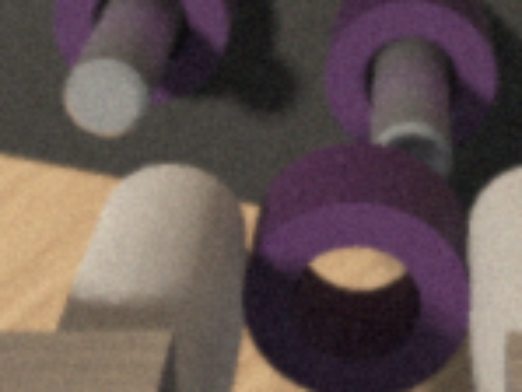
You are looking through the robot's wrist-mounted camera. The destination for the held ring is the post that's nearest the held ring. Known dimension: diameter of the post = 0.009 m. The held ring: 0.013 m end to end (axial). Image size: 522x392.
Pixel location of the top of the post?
(411, 163)

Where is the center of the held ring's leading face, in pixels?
(360, 236)

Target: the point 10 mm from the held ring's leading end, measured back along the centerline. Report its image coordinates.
(357, 287)

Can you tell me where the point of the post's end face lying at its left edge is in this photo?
(377, 162)

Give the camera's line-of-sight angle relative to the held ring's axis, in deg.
28°

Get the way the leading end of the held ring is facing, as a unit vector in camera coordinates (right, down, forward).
[0.00, -0.38, 0.92]

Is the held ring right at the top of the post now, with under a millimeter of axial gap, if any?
no

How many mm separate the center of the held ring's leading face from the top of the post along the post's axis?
15.8 mm

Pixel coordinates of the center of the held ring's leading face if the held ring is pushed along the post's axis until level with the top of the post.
(364, 167)

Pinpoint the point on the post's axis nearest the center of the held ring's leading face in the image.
(411, 232)

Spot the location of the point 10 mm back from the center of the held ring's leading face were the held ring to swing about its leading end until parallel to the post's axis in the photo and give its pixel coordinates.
(357, 287)

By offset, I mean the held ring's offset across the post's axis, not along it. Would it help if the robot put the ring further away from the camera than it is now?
No

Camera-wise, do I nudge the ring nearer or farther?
nearer
